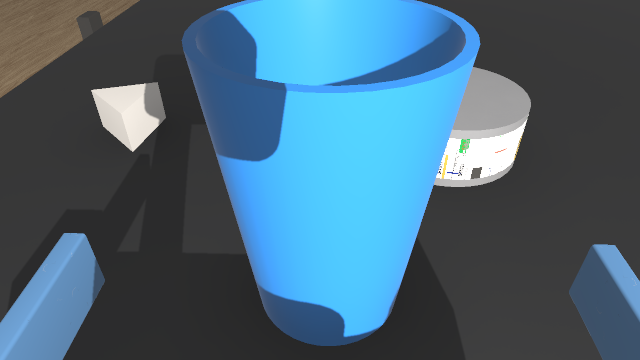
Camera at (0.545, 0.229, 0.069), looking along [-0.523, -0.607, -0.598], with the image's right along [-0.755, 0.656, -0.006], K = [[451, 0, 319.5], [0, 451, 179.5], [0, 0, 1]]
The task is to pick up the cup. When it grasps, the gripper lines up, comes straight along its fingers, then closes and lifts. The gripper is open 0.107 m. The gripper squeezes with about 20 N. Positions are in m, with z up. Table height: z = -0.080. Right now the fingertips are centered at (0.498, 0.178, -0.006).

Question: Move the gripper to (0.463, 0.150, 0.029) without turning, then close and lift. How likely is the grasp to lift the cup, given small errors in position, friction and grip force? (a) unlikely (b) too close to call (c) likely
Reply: c

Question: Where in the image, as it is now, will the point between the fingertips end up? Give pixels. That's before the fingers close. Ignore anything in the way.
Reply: (359, 37)
